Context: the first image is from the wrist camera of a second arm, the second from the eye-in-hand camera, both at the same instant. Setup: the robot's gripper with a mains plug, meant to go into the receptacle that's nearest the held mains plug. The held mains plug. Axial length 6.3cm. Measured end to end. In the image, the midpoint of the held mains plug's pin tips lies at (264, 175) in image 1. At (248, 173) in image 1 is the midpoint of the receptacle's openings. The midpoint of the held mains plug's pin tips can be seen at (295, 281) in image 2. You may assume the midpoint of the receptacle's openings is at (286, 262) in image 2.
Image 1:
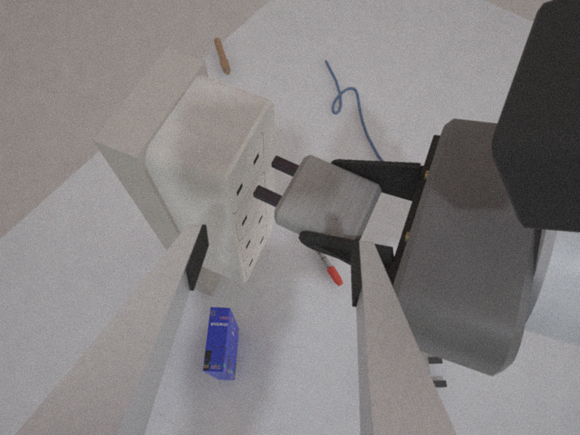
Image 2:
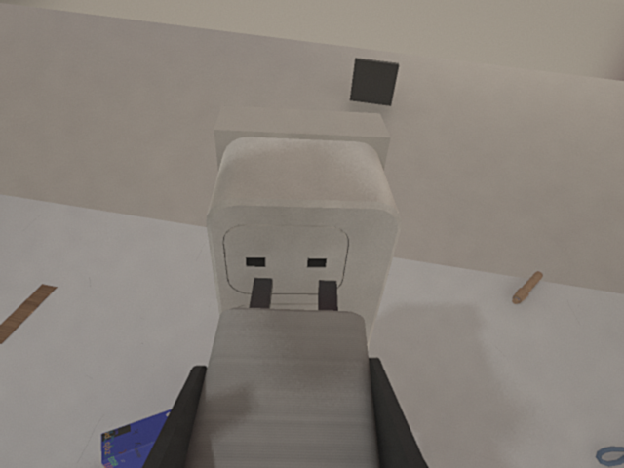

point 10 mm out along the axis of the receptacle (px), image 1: (264, 180)
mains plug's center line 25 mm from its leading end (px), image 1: (304, 193)
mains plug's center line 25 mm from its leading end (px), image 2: (291, 345)
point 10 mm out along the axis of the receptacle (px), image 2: (286, 283)
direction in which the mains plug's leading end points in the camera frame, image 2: [0.00, -0.66, 0.75]
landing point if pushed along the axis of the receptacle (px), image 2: (295, 264)
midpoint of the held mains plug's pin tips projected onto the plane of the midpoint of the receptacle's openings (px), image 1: (250, 170)

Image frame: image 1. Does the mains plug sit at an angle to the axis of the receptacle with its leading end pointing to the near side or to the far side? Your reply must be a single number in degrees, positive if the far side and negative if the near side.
0

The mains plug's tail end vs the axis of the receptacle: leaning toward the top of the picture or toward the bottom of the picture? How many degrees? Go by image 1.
4 degrees down

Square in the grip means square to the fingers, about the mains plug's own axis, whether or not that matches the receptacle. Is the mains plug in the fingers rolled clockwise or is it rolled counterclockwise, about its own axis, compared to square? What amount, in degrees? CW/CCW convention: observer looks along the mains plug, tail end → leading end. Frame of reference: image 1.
2 degrees clockwise

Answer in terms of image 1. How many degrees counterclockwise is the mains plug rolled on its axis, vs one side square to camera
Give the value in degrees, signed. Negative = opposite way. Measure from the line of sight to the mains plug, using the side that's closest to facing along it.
-27

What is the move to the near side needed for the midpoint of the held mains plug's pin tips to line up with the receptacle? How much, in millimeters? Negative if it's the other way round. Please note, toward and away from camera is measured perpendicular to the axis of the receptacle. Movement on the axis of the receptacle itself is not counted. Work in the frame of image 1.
2

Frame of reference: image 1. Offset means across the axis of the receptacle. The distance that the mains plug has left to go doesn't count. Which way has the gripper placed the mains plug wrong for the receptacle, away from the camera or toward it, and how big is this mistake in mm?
Away from the camera, 2 mm.

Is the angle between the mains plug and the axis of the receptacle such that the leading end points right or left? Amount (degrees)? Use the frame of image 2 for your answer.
4 degrees right

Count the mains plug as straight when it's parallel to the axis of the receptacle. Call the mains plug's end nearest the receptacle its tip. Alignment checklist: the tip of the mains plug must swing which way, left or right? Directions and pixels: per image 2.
left

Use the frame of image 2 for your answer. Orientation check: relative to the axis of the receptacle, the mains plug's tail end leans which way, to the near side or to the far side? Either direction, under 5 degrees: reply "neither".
neither
